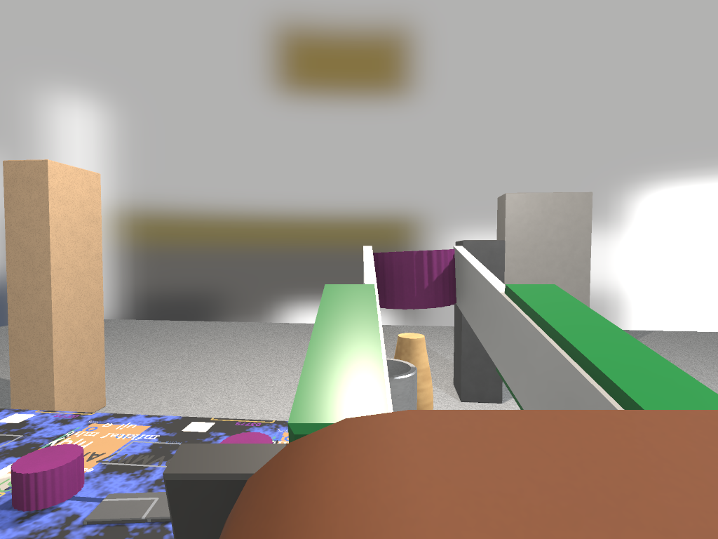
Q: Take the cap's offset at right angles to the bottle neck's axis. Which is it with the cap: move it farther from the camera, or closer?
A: Move it closer to the camera, 4.0 mm.
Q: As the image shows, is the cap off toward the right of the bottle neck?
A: Yes
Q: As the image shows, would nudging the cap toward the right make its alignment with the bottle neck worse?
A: Yes
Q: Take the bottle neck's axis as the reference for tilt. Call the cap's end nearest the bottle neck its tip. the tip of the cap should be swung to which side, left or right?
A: left
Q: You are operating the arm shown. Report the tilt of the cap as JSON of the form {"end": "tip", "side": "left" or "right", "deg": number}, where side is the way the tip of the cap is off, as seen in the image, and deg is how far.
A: {"end": "tip", "side": "right", "deg": 3}
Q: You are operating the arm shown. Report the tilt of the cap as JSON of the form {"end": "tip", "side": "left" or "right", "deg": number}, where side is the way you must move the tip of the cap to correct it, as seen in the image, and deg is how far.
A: {"end": "tip", "side": "left", "deg": 3}
